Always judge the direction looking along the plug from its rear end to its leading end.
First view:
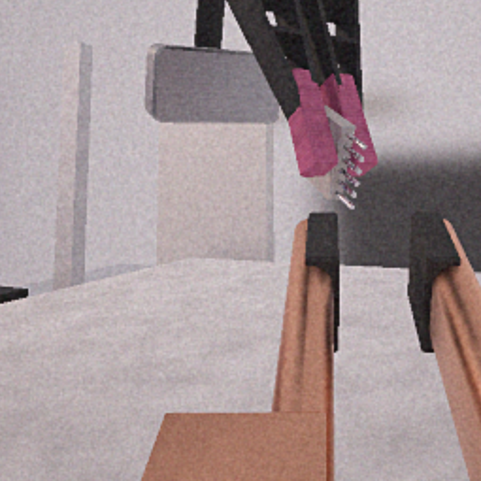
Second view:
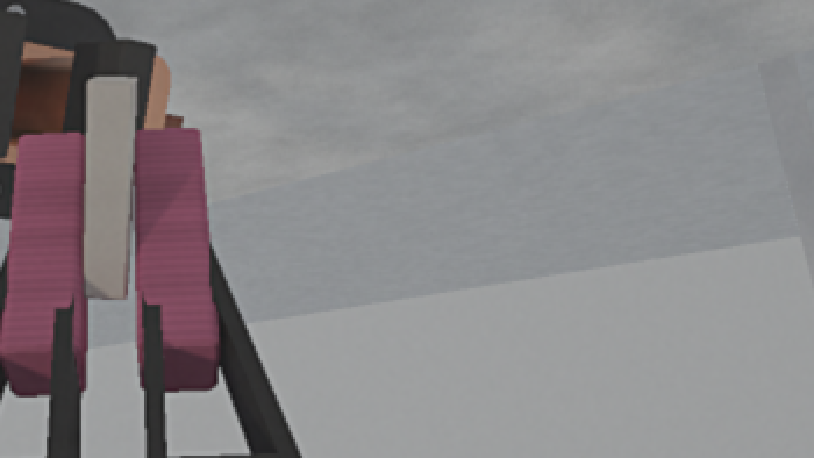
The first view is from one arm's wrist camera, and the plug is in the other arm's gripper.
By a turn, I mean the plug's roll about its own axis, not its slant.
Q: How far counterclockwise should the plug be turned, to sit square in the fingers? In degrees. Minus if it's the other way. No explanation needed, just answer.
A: 5
